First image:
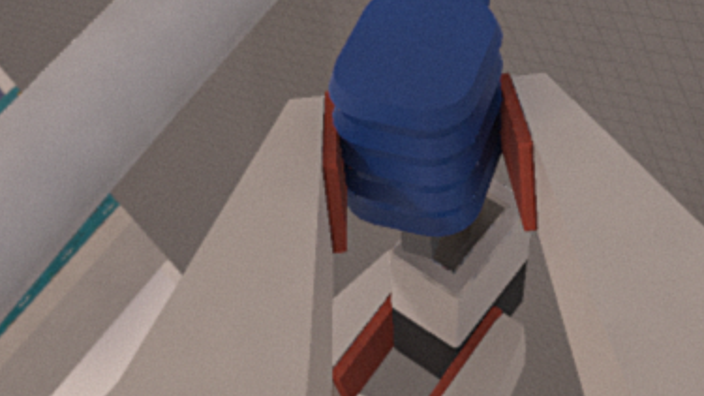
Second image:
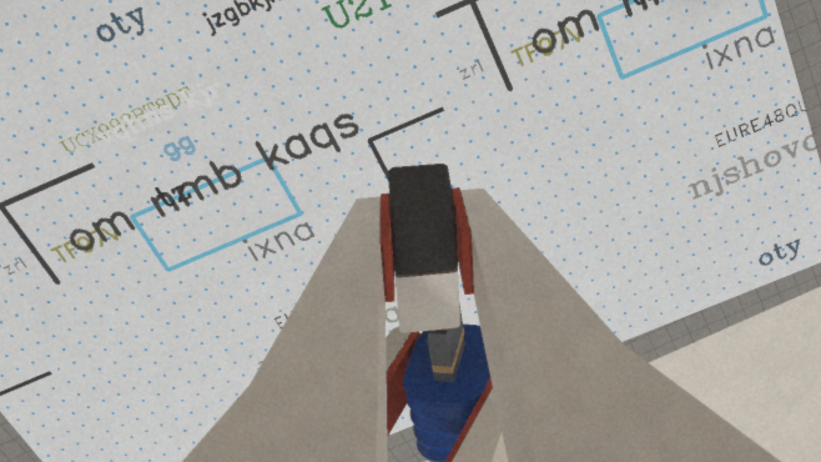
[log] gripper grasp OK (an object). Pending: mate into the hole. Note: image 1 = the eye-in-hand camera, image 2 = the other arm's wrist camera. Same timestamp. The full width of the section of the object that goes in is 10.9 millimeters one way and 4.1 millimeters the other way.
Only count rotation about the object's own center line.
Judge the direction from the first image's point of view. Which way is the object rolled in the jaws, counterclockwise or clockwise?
Clockwise

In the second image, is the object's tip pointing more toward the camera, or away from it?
Toward

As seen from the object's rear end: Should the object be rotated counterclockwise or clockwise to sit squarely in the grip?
Counterclockwise

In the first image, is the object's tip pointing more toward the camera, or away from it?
Away
